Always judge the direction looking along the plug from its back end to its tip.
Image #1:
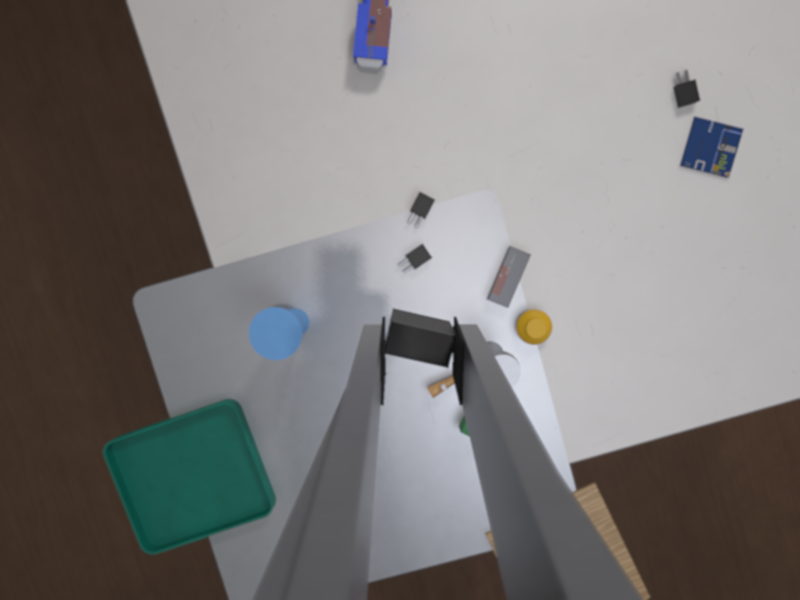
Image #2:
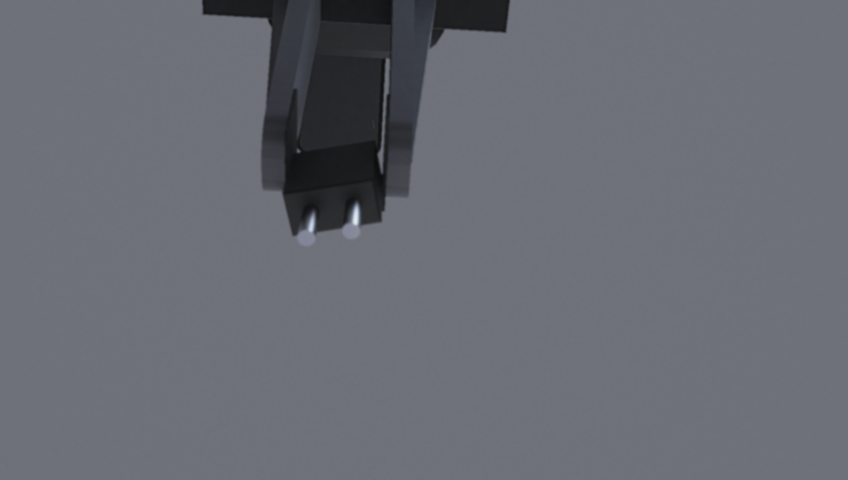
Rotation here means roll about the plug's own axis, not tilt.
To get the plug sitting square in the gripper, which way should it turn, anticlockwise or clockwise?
anticlockwise
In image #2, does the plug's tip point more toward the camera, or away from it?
toward
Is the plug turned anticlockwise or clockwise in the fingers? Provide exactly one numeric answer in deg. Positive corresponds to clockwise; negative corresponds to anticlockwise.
13.0
